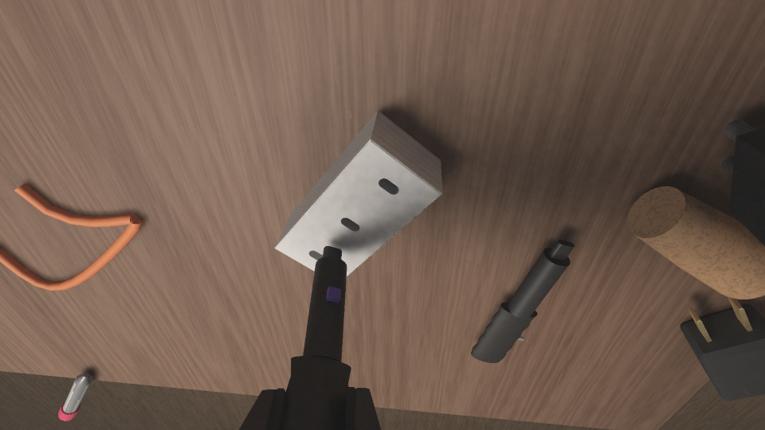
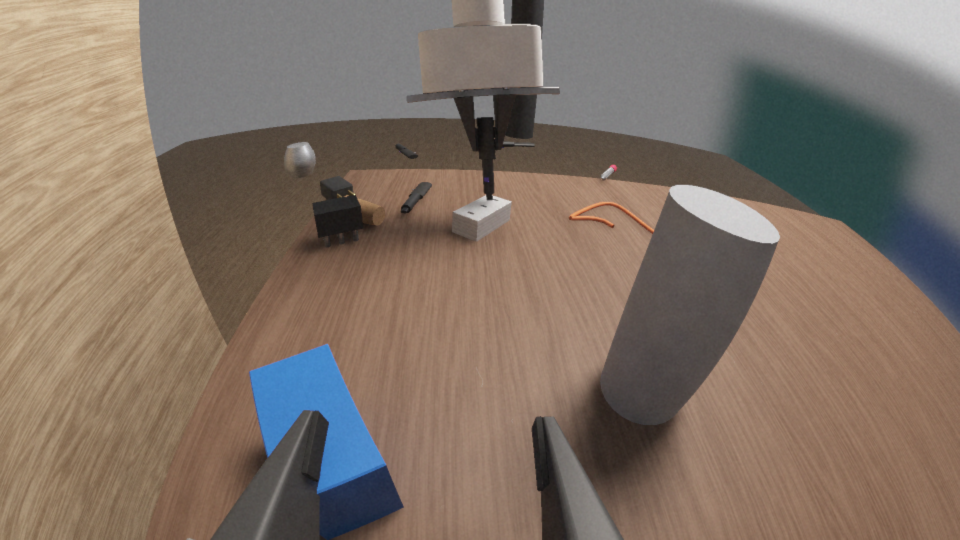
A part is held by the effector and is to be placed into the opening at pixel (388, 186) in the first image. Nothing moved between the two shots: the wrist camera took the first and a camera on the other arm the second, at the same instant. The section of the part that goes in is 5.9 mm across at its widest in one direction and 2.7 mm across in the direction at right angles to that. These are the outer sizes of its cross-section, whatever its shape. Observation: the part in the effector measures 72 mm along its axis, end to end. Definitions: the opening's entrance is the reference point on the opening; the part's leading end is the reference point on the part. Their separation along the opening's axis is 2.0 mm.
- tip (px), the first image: x=332, y=249
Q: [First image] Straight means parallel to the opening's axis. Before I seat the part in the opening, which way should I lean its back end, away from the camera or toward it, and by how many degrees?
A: Toward the camera, by 4 degrees.
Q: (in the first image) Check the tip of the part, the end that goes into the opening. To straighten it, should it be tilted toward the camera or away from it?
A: Away from it
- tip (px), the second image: x=489, y=200
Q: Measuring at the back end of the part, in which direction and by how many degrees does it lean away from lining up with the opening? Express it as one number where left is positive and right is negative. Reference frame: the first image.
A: -7°
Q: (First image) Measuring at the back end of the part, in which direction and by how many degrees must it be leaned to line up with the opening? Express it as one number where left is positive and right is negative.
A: +7°
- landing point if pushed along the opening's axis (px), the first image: x=334, y=245
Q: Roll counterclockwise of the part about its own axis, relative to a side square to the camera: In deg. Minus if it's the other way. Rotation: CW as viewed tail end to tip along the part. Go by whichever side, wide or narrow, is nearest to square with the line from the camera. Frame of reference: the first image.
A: -16
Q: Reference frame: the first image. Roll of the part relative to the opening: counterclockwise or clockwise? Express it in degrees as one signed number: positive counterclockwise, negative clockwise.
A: 14
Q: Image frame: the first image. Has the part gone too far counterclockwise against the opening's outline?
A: Yes
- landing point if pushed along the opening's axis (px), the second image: x=489, y=202
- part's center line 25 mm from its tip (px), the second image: x=488, y=172
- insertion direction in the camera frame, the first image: [0.09, -0.61, 0.78]
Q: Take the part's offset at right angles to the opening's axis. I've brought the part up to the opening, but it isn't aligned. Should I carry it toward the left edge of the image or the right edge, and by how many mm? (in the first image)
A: The right edge, 12.0 mm
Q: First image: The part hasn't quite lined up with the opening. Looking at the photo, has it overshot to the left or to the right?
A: It has overshot to the left.
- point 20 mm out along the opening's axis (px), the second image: x=472, y=190
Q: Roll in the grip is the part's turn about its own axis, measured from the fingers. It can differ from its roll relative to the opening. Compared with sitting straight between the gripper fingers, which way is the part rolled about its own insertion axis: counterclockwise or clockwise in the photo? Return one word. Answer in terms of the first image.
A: clockwise
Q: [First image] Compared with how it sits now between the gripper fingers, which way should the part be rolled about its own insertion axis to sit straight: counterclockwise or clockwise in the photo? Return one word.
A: counterclockwise
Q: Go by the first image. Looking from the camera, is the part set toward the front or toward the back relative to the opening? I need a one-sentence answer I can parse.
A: It is set toward the back.
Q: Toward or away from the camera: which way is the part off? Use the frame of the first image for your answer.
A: Away from the camera
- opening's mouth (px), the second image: x=470, y=213
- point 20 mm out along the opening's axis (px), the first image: x=382, y=233
